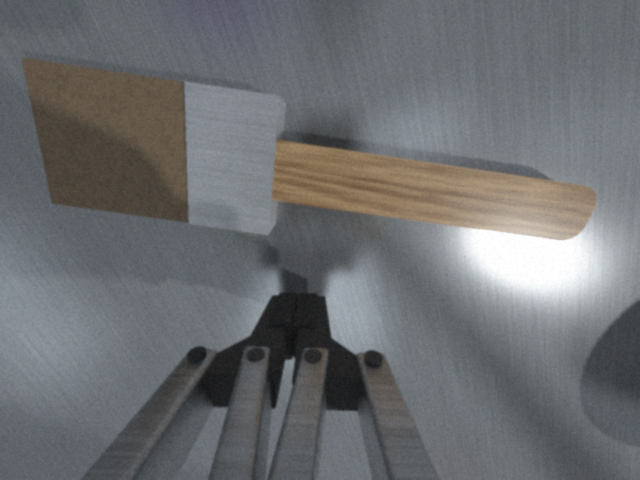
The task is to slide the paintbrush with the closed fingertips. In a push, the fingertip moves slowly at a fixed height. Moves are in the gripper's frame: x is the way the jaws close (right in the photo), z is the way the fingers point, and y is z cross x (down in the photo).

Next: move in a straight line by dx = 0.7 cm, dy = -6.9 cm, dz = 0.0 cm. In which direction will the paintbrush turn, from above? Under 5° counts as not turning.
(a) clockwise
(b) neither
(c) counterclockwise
c

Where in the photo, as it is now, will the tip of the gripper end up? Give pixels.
(316, 106)

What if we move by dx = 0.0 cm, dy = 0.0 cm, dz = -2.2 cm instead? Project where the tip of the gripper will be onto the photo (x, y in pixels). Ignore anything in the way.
(291, 349)

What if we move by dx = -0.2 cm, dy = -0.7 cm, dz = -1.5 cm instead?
(287, 315)
